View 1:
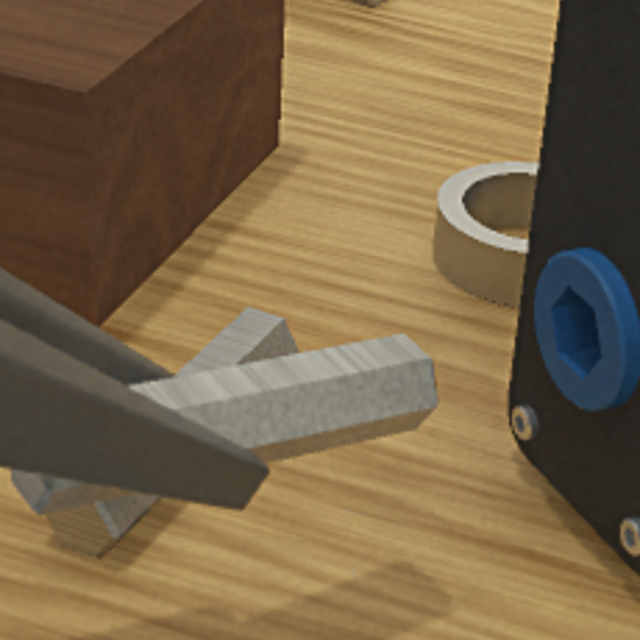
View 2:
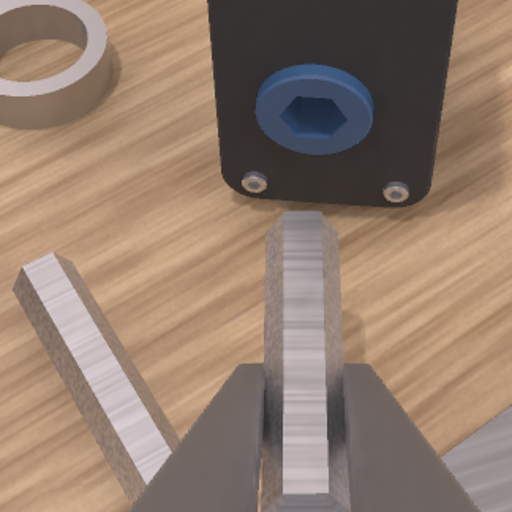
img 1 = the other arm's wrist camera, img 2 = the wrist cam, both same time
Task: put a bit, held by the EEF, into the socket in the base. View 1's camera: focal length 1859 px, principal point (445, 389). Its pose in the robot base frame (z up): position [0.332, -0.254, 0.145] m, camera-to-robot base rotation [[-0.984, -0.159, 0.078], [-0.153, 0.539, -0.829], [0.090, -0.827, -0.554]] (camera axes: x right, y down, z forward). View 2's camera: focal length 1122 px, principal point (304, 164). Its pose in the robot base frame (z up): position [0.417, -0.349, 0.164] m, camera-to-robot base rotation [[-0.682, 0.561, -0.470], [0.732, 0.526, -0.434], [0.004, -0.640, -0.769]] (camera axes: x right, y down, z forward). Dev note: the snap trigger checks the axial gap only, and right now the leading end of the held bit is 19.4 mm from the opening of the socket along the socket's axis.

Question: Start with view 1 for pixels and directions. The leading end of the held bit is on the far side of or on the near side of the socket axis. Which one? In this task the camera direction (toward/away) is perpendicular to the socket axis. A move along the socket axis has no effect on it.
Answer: Far side
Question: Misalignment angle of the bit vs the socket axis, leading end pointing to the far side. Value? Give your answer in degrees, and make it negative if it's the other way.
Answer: 8
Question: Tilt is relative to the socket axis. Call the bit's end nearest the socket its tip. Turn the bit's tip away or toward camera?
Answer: toward
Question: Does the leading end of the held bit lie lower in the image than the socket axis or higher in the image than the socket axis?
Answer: Lower
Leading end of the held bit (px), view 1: (414, 380)
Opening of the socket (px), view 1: (575, 332)
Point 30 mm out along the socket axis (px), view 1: (321, 391)
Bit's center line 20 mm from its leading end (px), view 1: (244, 416)
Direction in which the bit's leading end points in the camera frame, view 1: [0.81, -0.17, 0.57]
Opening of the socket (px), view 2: (313, 118)
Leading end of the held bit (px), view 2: (302, 229)
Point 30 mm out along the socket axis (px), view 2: (295, 289)
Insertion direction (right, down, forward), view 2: [0.09, -0.77, 0.64]
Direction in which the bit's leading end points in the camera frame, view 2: [-0.01, -0.70, 0.71]
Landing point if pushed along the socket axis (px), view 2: (313, 124)
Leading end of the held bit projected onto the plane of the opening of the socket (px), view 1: (573, 343)
